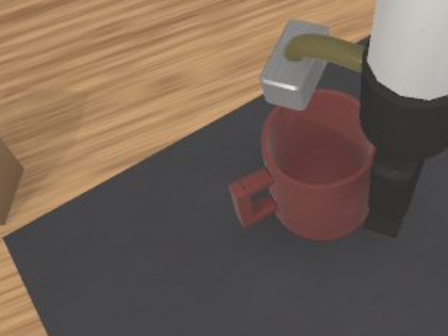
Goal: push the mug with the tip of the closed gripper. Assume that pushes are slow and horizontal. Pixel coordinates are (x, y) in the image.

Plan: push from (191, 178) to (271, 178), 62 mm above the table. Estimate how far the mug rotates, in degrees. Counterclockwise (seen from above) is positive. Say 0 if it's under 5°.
17

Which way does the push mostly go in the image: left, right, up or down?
right
